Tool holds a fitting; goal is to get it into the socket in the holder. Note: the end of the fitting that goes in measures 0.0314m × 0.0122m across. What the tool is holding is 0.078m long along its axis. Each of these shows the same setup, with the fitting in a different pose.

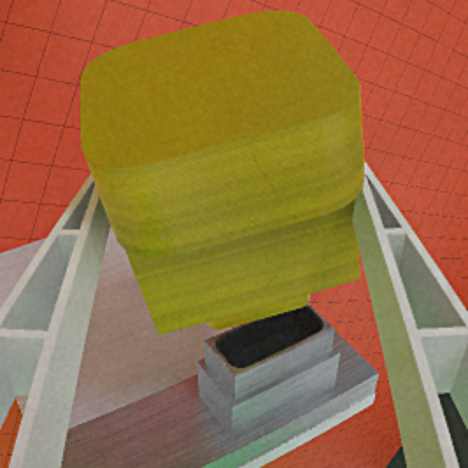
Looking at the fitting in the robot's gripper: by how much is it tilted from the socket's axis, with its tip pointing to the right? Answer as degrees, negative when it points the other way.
9
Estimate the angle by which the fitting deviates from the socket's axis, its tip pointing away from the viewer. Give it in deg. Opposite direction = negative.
6
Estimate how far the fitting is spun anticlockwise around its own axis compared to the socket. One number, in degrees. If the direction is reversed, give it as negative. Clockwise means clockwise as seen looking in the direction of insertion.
-20
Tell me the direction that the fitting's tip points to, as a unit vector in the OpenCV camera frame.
[0.16, 0.78, 0.61]

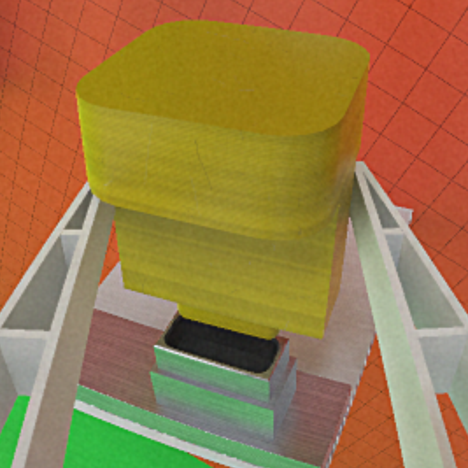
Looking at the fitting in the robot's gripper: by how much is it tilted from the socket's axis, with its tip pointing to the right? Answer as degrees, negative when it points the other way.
-3
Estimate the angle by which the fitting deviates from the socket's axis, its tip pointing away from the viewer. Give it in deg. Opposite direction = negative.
-2
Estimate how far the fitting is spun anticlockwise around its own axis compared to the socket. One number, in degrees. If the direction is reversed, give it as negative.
3
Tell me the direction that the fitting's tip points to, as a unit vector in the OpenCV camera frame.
[-0.01, 0.84, 0.54]
